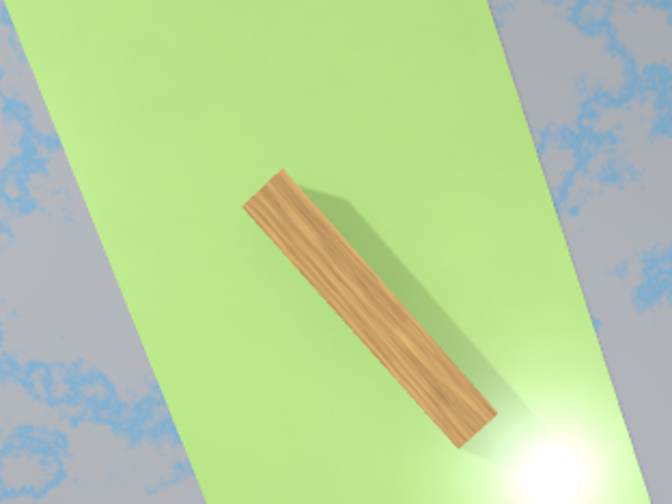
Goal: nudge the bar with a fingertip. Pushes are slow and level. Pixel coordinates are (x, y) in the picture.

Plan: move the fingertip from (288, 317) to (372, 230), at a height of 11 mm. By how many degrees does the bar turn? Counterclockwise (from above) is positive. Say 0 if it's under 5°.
-33
